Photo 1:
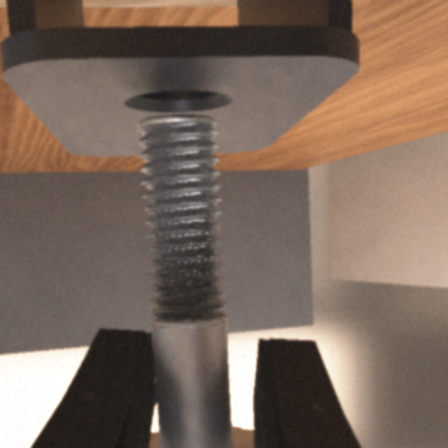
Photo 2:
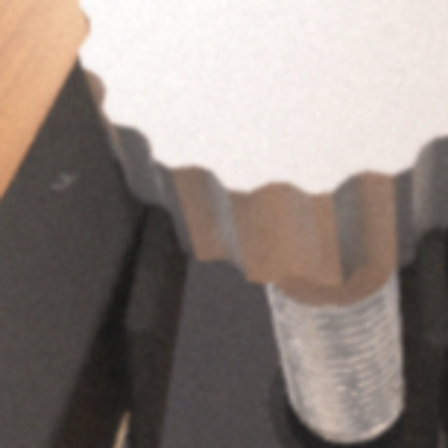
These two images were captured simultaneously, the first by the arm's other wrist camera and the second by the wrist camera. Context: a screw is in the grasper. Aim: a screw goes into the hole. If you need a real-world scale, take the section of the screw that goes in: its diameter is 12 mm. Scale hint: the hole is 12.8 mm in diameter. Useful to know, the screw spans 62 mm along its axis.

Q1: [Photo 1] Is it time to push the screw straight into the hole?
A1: Yes. It's lined up and straight, so push it straight in.
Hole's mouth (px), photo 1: (179, 102)
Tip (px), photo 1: (177, 121)
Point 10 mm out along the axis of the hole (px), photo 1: (183, 172)
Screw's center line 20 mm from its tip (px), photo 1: (185, 258)
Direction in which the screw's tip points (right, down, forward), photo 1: [-0.05, -0.99, -0.15]
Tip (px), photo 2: (348, 388)
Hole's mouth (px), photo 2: (346, 398)
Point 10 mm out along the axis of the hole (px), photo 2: (341, 357)
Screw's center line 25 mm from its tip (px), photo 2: (334, 270)
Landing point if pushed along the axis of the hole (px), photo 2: (350, 398)
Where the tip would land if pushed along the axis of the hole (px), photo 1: (176, 102)
